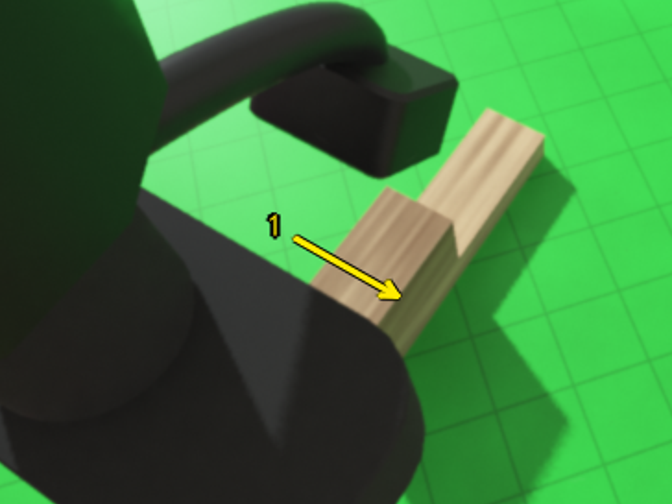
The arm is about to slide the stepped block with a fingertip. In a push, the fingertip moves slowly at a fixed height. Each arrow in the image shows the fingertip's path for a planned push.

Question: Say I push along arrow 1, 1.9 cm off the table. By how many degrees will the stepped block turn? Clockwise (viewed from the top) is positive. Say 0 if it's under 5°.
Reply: -24

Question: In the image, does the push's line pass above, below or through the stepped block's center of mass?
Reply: Below it

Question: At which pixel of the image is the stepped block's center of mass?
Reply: [412, 256]

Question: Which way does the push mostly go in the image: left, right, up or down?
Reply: right

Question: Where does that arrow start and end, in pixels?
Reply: From [295, 238] to [397, 296]
